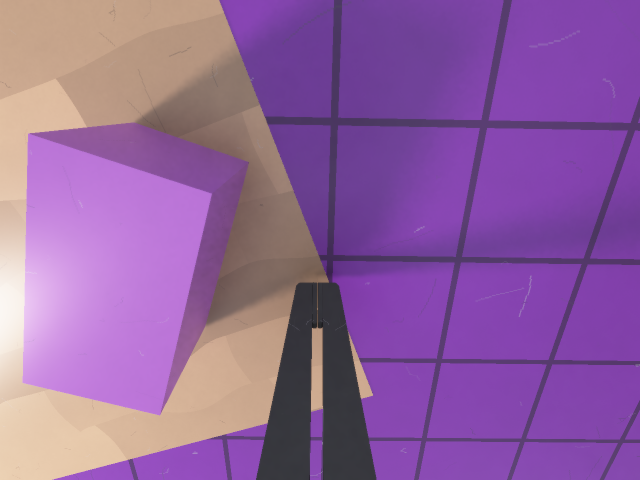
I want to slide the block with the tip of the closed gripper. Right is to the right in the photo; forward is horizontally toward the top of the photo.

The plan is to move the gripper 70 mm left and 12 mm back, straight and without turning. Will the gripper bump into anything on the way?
Yes.
